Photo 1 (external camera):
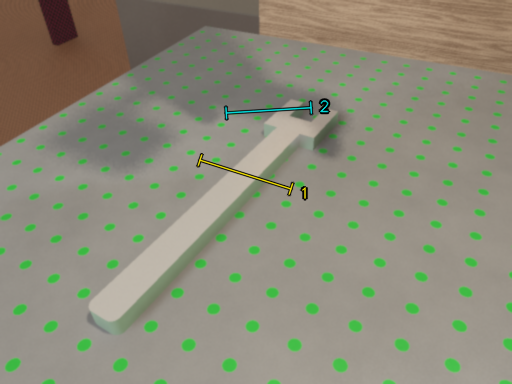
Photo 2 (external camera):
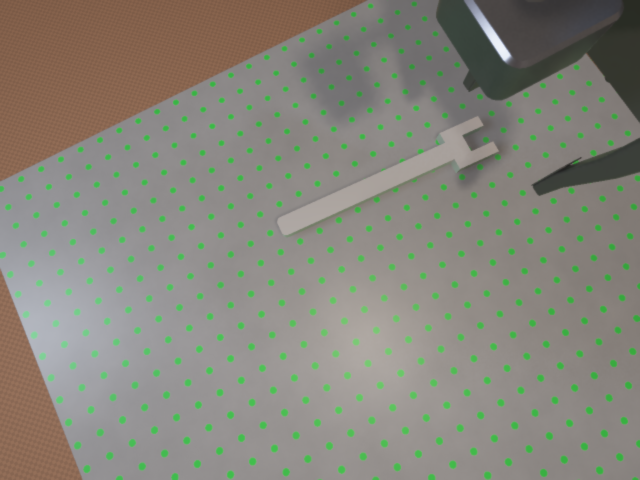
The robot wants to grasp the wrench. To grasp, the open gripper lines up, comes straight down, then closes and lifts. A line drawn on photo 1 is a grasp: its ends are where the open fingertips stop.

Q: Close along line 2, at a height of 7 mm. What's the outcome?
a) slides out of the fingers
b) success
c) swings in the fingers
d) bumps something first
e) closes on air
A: c
